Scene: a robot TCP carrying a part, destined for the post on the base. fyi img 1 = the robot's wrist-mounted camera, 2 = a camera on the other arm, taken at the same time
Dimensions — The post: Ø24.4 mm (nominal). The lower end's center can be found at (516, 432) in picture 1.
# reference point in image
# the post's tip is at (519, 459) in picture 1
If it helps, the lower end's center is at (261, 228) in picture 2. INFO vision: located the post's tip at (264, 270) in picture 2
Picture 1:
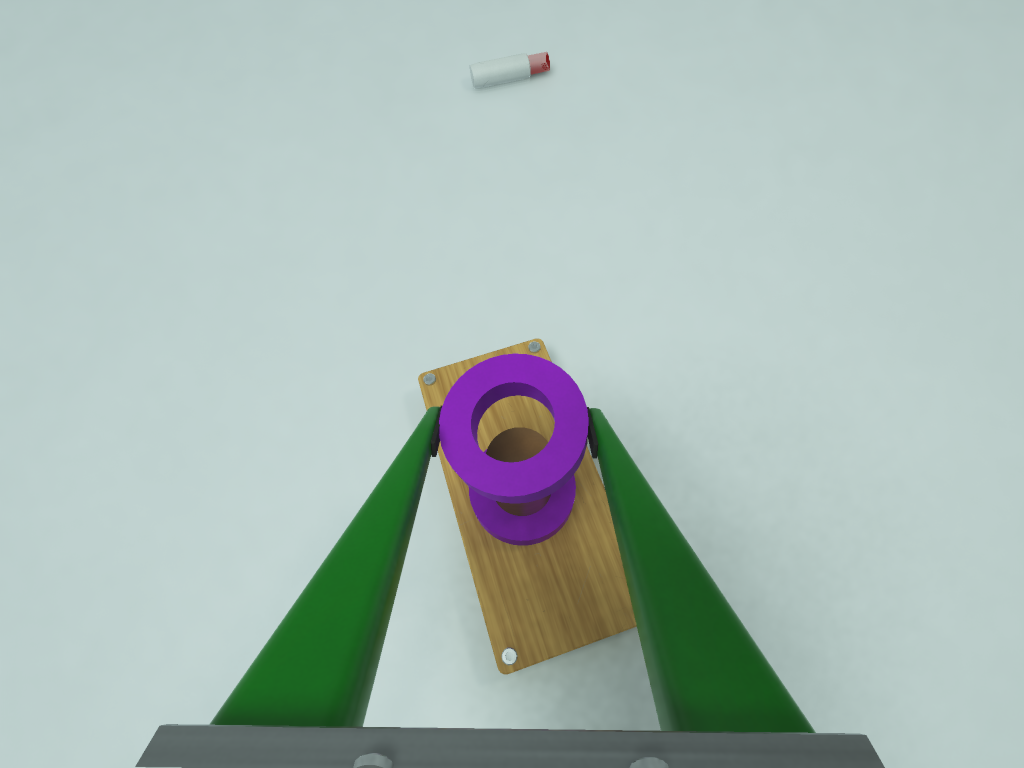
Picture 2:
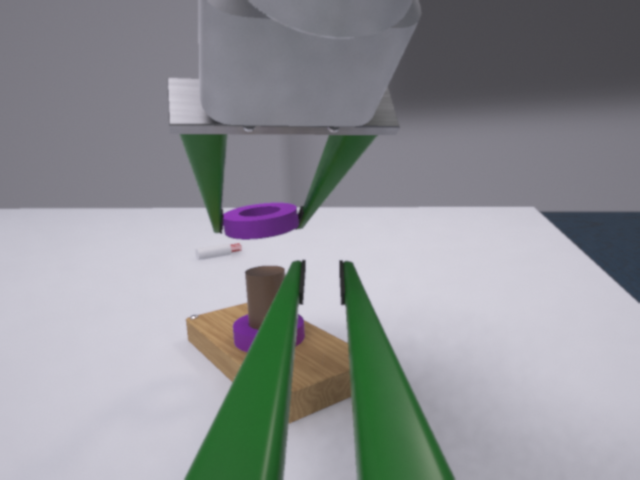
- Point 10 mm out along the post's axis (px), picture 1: (518, 449)
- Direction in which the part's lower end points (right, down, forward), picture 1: [0.12, 0.39, 0.91]
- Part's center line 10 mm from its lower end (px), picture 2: (259, 212)
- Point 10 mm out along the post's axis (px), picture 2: (263, 254)
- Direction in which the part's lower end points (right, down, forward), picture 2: [0.09, 0.95, 0.29]
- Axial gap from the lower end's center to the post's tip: 25.9 mm
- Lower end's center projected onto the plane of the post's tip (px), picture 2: (264, 270)
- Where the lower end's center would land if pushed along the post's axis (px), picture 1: (519, 459)
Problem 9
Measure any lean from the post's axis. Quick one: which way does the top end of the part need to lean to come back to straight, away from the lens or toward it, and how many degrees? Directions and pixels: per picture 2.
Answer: Away from the lens, 4°
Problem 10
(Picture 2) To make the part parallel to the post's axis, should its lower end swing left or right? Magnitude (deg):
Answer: Left, 3 deg
